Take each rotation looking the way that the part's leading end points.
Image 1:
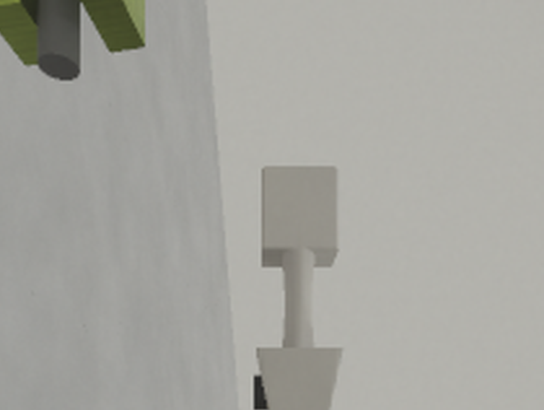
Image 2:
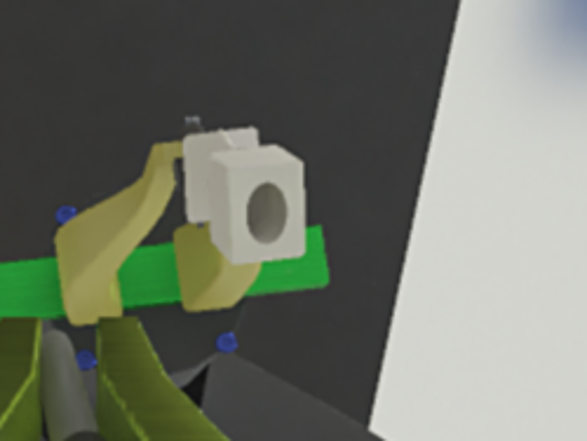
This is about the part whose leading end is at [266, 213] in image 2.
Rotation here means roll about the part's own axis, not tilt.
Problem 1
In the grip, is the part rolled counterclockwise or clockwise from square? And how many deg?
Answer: 0°
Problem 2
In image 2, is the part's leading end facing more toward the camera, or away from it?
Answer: toward
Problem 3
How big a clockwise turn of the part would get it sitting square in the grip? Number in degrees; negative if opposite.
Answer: 0
